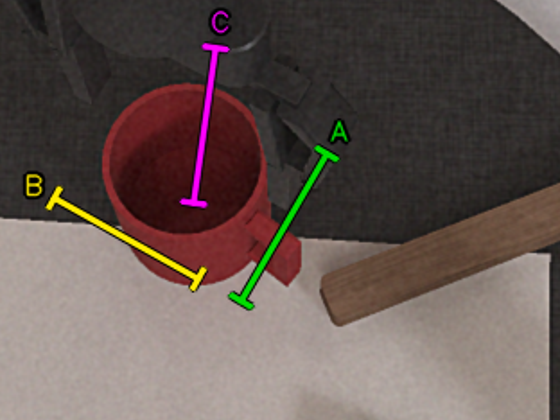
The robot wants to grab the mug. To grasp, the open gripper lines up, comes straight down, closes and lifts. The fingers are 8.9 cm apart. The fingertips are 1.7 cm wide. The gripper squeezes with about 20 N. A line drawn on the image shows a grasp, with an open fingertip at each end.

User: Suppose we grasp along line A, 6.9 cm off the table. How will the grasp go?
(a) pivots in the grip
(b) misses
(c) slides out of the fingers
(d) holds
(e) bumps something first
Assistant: d
